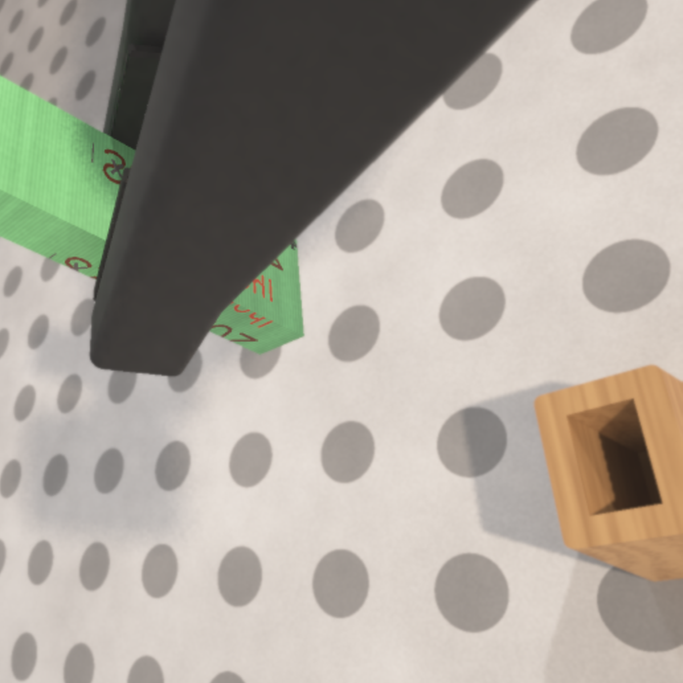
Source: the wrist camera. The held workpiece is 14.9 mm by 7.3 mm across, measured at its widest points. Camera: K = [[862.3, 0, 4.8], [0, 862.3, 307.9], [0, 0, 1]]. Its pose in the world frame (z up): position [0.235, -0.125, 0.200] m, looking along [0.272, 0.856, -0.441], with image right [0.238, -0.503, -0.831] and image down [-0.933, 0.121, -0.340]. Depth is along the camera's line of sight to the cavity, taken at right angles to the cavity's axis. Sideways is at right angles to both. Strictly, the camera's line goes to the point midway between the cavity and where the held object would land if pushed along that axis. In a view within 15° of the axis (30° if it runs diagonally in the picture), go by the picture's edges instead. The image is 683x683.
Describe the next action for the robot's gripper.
It's lined up and straight, so push it straight in.
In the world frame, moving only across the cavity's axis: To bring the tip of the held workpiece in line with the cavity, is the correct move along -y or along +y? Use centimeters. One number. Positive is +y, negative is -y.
-0.15
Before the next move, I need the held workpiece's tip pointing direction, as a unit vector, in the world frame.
[0.00, 0.00, -1.00]
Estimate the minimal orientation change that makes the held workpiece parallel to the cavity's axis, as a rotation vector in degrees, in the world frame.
[0, 0, 0]
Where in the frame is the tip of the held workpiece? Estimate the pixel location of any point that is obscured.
(283, 299)
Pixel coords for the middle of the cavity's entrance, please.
(611, 456)
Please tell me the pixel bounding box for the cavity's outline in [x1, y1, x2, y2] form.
[566, 398, 662, 516]
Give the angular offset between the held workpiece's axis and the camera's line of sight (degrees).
48
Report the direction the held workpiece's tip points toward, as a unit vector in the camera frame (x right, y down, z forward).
[0.83, 0.34, 0.44]
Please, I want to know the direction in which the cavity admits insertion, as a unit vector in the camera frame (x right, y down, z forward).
[0.83, 0.34, 0.44]
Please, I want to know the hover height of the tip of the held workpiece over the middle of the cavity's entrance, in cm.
8.23
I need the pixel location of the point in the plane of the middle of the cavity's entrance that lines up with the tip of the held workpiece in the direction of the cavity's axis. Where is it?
(602, 458)
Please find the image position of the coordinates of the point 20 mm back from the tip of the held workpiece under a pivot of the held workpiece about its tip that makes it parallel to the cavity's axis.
(173, 243)
